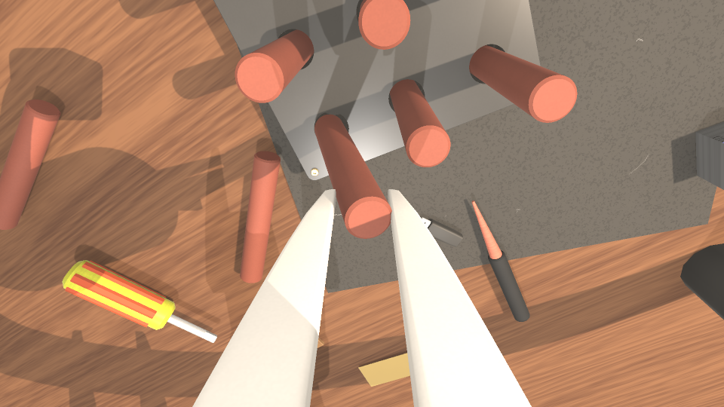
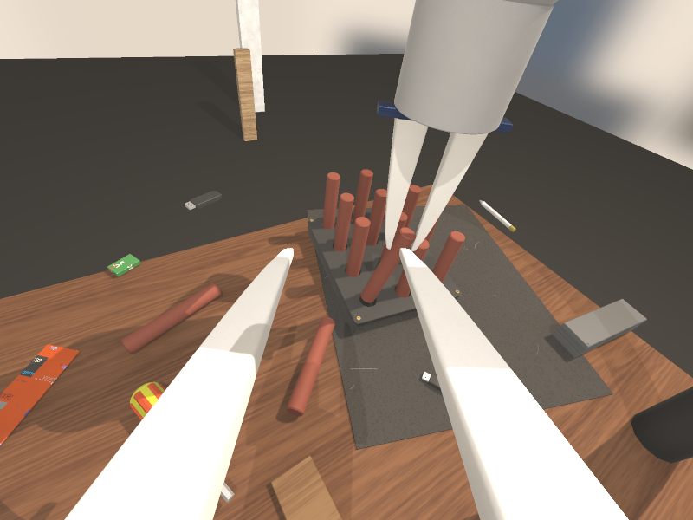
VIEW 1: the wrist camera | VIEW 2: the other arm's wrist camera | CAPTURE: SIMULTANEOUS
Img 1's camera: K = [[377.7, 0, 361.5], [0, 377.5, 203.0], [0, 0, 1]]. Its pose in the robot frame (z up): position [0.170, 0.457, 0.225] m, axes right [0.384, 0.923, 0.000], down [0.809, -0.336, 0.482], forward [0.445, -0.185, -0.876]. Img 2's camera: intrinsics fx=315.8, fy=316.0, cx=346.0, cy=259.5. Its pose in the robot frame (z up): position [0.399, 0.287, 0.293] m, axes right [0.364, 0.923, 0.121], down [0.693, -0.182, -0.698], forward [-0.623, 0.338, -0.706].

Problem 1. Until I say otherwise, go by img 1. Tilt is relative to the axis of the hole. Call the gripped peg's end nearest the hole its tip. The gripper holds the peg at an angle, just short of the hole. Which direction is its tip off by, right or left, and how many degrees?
Left, 12 degrees
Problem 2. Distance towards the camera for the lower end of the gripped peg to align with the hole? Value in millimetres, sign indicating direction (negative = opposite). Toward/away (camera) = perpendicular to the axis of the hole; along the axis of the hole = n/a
-1
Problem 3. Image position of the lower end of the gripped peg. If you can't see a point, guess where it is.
[328, 128]
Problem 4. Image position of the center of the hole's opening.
[331, 128]
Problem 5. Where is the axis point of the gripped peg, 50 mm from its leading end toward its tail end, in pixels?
[344, 163]
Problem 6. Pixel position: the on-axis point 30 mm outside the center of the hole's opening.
[327, 148]
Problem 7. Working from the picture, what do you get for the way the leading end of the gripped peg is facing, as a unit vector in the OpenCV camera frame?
[-0.21, -0.47, 0.86]
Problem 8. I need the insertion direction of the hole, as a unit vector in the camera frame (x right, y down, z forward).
[0.00, -0.48, 0.88]
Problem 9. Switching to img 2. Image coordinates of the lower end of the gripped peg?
[367, 297]
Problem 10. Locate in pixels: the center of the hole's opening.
[368, 299]
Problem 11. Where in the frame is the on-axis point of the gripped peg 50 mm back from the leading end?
[386, 267]
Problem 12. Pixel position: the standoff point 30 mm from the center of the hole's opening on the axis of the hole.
[373, 281]
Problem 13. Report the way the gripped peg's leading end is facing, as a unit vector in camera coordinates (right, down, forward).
[-0.33, 0.66, 0.68]
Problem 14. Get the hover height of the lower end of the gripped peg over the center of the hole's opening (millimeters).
2 mm
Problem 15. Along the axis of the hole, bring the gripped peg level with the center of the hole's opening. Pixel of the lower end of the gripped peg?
[366, 298]
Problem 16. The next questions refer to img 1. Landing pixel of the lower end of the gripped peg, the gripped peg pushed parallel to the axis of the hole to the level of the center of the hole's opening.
[329, 126]
